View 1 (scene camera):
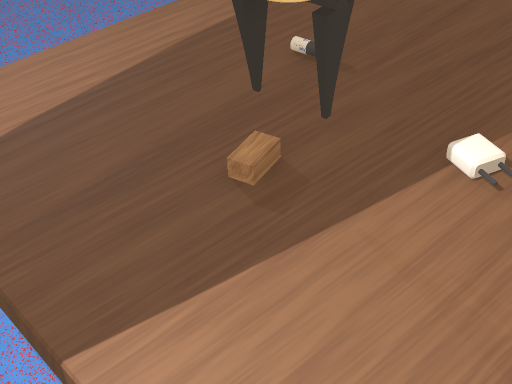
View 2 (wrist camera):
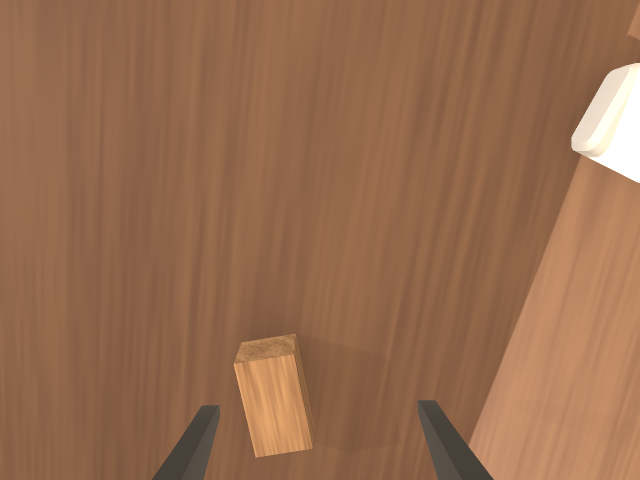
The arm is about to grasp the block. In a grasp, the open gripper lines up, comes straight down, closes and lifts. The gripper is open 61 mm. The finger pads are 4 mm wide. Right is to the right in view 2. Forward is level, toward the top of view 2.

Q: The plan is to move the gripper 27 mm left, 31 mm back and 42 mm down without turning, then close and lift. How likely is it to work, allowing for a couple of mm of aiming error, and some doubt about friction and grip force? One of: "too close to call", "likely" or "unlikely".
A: likely
